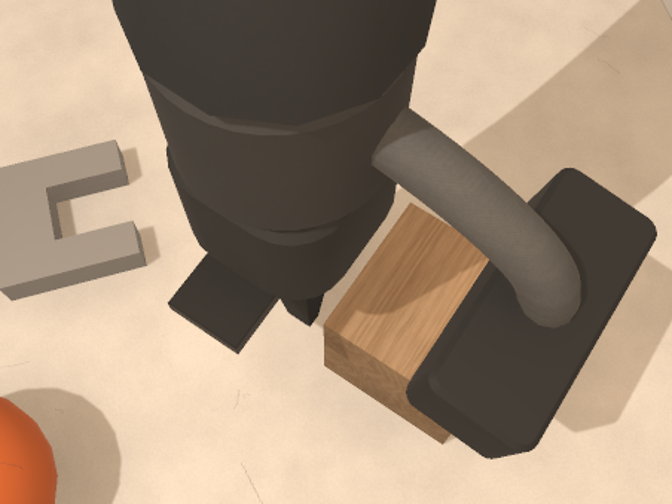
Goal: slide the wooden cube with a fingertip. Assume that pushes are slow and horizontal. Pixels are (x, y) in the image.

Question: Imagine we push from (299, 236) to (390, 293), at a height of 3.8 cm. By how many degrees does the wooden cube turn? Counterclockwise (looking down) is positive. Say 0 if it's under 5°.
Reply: 0
